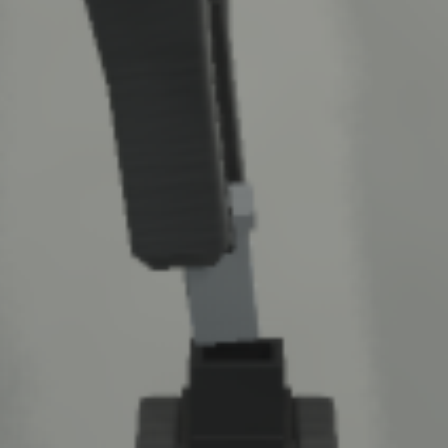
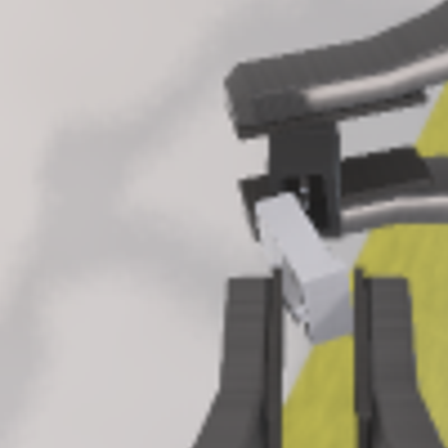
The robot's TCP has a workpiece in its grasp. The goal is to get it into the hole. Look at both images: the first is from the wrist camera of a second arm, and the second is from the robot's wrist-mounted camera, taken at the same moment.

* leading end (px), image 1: (226, 329)
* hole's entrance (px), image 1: (236, 351)
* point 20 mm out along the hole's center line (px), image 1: (236, 167)
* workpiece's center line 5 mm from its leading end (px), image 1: (221, 294)
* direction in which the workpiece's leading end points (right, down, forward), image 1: [0.09, 0.72, 0.69]
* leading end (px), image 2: (277, 221)
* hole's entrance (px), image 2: (305, 204)
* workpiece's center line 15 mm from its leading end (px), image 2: (322, 296)
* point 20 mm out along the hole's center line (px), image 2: (303, 304)
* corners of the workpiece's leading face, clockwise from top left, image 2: (253, 201), (291, 189), (300, 239), (262, 251)
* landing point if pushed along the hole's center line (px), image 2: (277, 216)
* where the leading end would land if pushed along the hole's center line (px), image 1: (226, 338)
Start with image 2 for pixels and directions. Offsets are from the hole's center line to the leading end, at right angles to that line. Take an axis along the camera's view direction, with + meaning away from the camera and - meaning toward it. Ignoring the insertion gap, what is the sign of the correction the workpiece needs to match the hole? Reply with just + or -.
-
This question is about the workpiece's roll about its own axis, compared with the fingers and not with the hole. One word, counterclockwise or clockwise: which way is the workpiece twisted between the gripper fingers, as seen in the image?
counterclockwise
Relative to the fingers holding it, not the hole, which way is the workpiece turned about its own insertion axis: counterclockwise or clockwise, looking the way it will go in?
Counterclockwise
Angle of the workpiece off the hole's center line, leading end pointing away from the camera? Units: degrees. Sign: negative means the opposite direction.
-2
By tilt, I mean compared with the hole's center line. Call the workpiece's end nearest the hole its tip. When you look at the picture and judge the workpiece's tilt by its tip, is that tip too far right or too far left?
The tip is too far left.
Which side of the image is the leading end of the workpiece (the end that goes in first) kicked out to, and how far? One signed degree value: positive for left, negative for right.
20°
